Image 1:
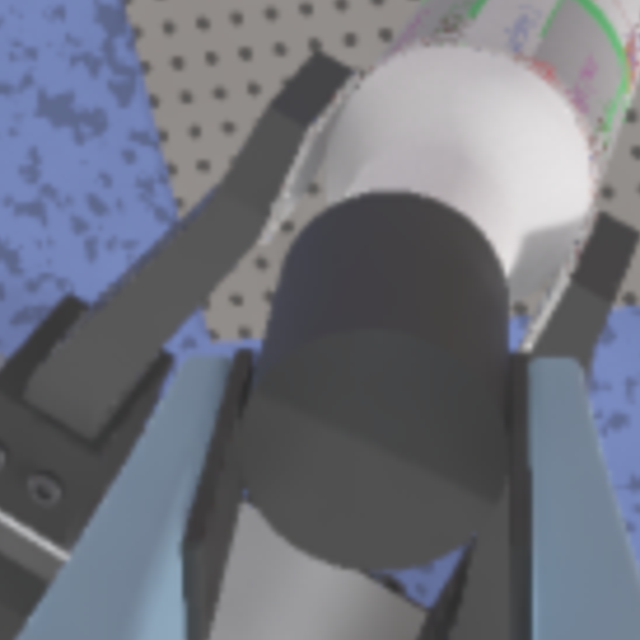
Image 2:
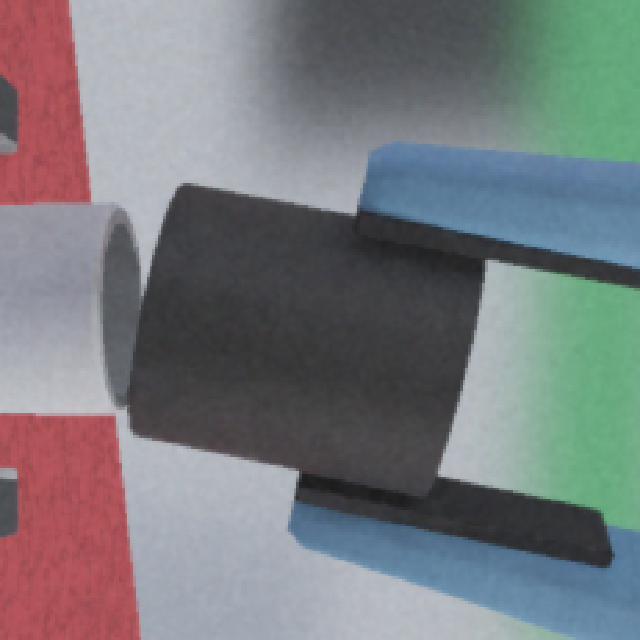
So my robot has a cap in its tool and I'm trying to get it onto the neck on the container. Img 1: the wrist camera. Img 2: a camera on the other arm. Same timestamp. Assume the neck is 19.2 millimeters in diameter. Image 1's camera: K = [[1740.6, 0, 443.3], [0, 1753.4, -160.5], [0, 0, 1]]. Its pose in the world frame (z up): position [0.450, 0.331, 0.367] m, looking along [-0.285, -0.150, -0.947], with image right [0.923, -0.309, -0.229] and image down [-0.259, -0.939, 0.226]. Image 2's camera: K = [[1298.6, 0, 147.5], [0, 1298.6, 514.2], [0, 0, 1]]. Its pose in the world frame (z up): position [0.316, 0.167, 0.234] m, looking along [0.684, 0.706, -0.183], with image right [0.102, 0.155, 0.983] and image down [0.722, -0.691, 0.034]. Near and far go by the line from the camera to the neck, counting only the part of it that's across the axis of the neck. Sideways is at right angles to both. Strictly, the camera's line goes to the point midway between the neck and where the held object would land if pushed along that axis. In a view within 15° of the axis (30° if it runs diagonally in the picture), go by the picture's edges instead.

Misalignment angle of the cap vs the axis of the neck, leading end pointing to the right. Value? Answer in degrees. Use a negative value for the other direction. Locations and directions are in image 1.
-10
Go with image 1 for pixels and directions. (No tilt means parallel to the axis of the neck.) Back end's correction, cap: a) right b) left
b
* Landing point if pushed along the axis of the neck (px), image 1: (401, 280)
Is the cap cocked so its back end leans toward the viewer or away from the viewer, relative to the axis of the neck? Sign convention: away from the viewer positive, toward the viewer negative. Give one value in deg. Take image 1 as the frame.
-6
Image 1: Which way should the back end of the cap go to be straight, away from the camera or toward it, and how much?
Away from the camera, 6 degrees.
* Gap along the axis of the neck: 3.4 mm
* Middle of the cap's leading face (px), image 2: (158, 310)
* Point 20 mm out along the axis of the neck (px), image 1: (343, 387)
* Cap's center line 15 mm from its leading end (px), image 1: (383, 377)
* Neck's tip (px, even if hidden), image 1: (400, 281)
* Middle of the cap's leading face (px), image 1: (393, 296)
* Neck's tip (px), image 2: (121, 310)
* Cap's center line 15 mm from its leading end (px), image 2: (320, 343)
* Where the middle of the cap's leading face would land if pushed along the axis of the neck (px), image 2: (122, 310)
